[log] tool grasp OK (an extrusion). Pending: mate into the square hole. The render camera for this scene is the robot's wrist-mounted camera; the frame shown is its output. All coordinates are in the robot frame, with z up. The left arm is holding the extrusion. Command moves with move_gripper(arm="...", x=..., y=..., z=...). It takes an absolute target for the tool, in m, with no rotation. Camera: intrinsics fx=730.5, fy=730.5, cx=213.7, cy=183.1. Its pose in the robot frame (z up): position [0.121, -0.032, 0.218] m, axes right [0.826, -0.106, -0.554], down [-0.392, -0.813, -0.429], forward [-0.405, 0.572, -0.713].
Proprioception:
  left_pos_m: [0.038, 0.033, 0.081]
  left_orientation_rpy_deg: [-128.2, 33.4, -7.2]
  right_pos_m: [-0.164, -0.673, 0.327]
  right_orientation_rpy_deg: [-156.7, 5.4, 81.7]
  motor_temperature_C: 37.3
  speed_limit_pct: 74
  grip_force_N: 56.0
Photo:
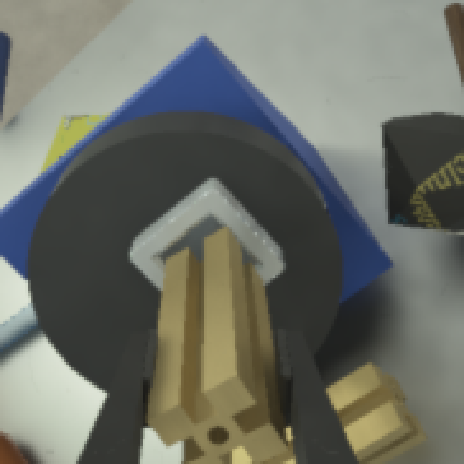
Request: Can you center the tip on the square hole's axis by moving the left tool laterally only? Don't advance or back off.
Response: move_gripper(arm="left", x=0.037, y=0.034, z=0.083)
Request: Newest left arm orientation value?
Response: [-128.2, 33.4, -7.2]
